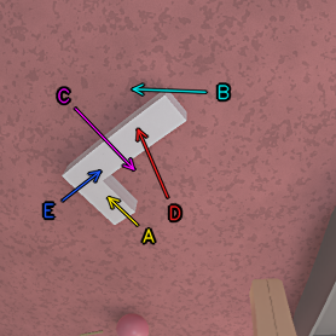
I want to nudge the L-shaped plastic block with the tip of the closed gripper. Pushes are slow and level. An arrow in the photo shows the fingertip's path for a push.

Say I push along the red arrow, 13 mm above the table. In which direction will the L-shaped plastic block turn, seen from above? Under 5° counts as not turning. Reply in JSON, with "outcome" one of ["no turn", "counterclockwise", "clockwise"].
{"outcome": "counterclockwise"}
